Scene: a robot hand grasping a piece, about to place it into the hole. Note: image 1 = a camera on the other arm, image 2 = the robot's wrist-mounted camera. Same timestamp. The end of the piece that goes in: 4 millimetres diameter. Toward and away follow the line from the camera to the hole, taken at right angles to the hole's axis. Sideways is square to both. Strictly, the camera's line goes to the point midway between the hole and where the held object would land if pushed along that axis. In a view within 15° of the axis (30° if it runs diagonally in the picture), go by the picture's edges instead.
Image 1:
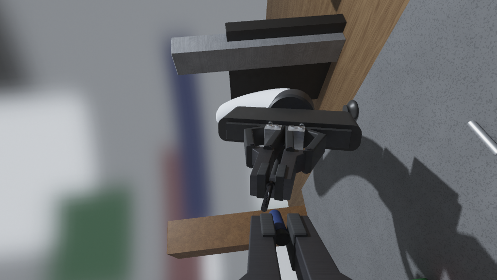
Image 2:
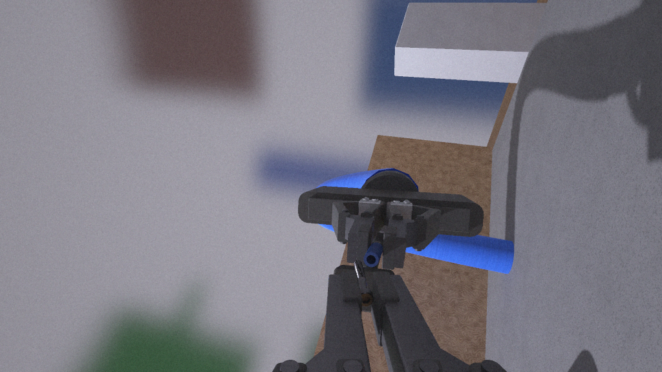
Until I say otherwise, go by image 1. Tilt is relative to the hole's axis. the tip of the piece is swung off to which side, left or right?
left
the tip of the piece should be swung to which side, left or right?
right
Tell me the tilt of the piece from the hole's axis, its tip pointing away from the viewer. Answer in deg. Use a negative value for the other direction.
3
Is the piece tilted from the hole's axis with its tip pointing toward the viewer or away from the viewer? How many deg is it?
3 degrees away
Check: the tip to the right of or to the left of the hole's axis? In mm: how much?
4.8 mm left
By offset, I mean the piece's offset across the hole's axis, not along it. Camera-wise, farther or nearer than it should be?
Nearer
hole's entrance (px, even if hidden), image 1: (274, 215)
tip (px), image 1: (263, 209)
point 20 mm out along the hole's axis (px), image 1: (269, 200)
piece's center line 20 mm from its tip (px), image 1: (268, 191)
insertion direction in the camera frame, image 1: [0.05, 0.22, -0.98]
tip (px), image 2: (357, 263)
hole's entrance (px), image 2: (371, 259)
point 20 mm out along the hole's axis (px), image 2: (364, 273)
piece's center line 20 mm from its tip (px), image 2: (362, 285)
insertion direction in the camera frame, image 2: [0.27, -0.10, 0.96]
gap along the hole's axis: 6.8 mm
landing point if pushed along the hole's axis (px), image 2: (360, 259)
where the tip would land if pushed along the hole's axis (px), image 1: (265, 214)
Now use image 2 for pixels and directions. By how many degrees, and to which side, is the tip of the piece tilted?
18° to the left
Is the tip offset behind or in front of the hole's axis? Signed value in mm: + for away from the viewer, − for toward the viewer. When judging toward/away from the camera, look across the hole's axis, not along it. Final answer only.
2.7
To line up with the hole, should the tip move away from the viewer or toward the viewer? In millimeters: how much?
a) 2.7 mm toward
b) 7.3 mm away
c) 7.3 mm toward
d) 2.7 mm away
a
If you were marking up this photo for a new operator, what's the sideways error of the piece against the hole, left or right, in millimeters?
Left, 4.5 mm
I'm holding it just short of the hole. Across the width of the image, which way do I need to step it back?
To the right.
